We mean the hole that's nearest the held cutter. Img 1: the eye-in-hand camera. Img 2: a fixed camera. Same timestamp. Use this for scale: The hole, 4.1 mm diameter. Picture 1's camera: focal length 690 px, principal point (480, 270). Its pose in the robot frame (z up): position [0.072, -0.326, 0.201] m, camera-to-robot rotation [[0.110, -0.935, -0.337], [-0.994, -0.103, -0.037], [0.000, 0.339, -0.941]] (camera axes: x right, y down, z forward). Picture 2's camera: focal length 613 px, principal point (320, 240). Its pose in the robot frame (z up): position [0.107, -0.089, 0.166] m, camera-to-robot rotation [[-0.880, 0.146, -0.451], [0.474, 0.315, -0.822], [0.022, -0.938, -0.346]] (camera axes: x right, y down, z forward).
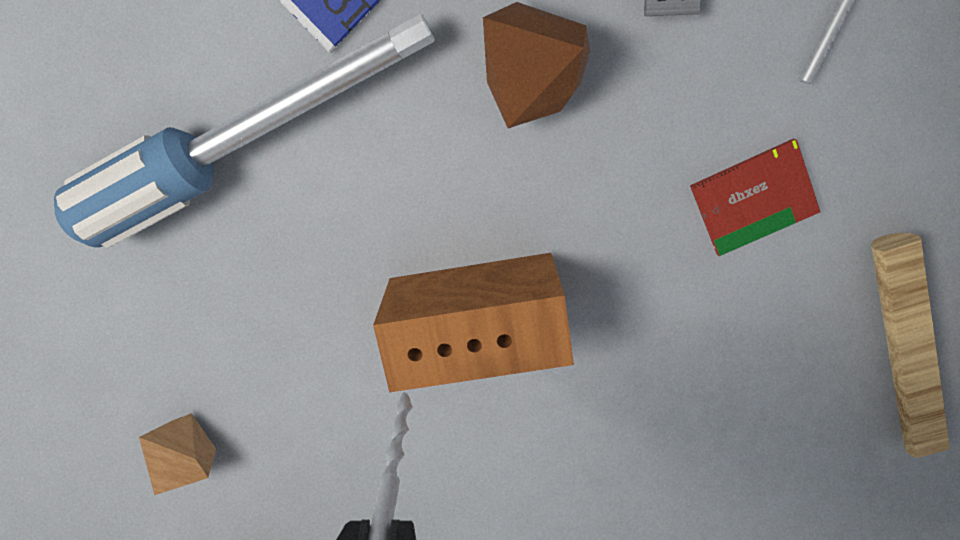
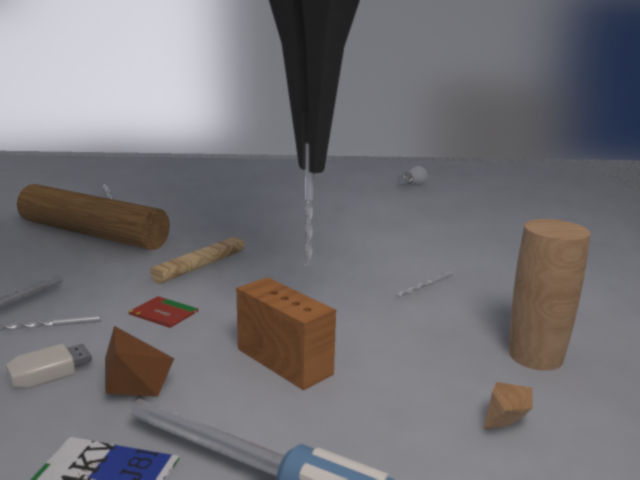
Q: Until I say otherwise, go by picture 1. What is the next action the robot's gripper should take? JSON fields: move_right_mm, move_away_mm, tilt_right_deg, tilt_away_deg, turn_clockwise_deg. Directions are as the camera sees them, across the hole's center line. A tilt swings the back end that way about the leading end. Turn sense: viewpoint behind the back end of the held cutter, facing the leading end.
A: {"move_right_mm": 0.0, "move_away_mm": 0.0, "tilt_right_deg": 0, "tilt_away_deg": 0, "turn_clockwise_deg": 0}
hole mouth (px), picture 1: (414, 354)
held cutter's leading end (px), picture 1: (406, 398)
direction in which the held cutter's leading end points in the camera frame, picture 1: [0.00, -0.34, 0.94]
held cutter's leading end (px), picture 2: (308, 264)
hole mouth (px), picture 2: (307, 309)
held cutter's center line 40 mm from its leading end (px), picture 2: (309, 179)
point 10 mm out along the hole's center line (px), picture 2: (307, 290)
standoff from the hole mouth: 22.8 mm
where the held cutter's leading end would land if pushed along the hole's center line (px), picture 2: (307, 309)
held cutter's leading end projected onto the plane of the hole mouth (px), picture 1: (414, 354)
